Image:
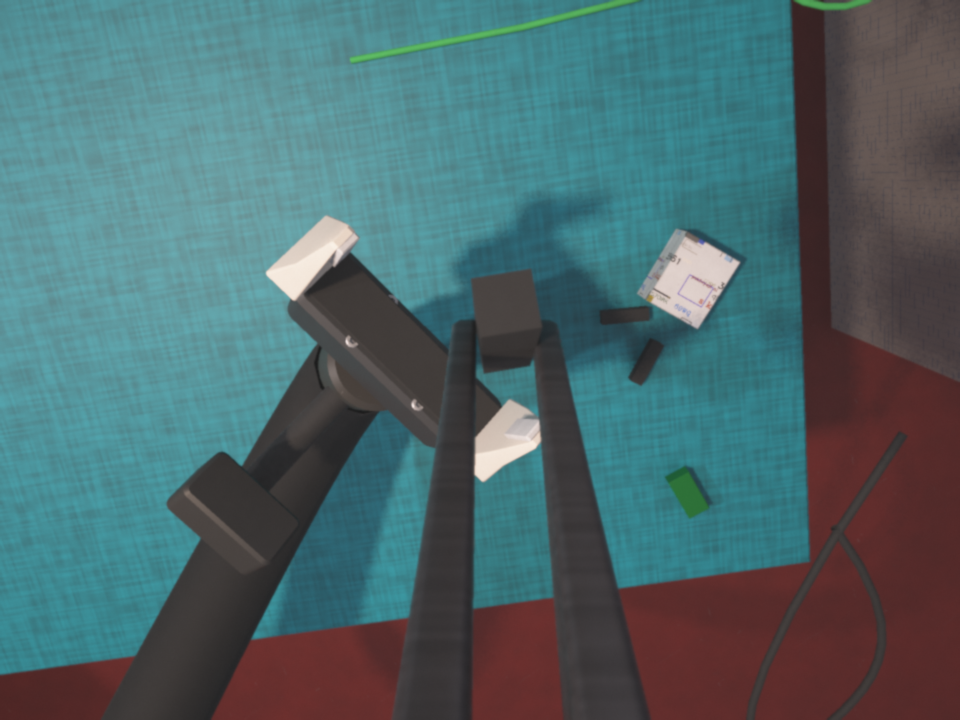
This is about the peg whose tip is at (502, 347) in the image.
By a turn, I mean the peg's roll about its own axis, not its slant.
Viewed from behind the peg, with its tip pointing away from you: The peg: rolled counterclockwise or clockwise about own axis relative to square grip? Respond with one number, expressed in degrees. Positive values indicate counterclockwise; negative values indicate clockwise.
9.5
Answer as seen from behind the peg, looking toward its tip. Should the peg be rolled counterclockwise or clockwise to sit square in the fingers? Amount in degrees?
Clockwise, 9.5°
